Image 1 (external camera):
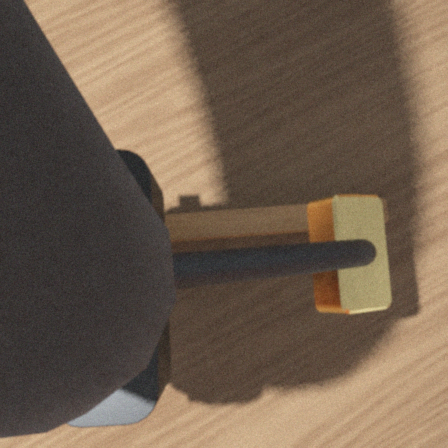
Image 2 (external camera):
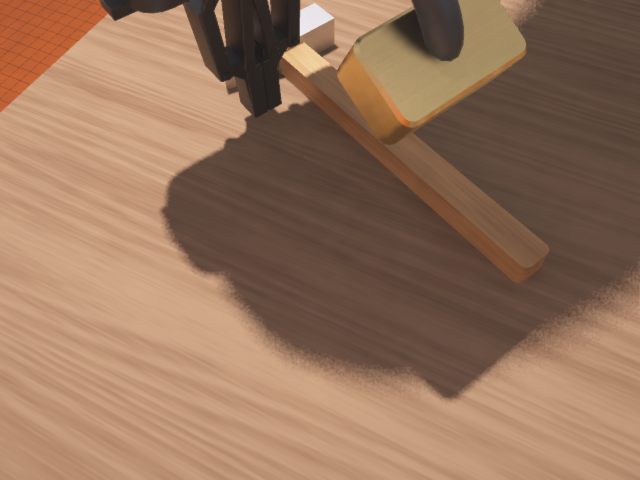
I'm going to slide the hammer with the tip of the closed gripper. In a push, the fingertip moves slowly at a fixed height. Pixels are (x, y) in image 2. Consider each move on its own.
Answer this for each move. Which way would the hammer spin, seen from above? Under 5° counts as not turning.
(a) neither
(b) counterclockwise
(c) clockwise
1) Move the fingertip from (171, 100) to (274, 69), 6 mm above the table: a
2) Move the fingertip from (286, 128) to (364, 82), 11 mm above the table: b
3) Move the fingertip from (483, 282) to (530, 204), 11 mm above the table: b
